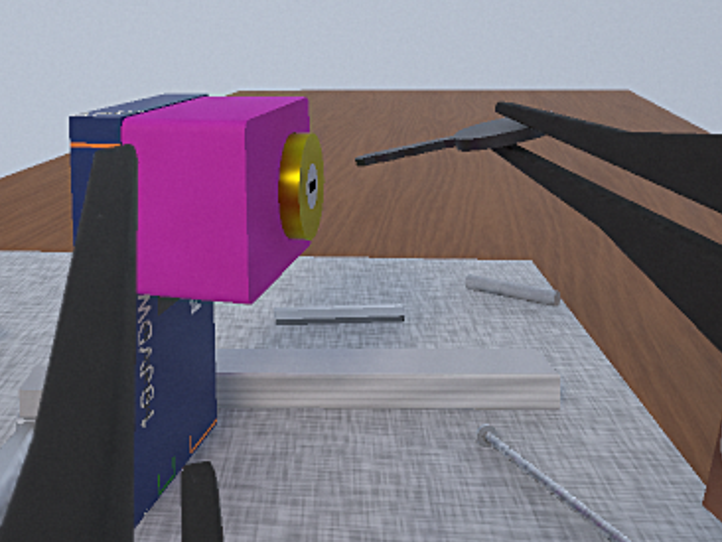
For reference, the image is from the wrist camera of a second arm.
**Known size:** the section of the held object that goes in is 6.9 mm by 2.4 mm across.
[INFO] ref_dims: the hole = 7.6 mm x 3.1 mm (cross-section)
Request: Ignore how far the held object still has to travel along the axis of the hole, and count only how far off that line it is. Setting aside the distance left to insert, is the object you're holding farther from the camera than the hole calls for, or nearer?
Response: Farther

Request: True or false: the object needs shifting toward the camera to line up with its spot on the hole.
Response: True

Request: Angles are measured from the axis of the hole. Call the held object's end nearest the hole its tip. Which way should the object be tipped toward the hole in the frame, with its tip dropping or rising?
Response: rising

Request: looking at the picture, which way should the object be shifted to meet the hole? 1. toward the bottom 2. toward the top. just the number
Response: 1
